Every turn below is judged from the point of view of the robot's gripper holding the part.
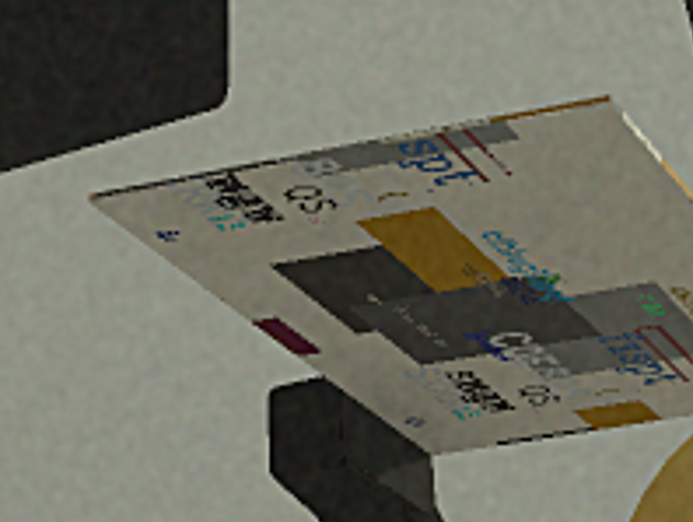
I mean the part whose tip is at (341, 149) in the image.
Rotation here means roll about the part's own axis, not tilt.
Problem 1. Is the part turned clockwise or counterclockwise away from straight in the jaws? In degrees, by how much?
counterclockwise, 4°

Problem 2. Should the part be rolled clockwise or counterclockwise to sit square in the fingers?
clockwise

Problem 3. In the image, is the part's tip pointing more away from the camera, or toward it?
toward
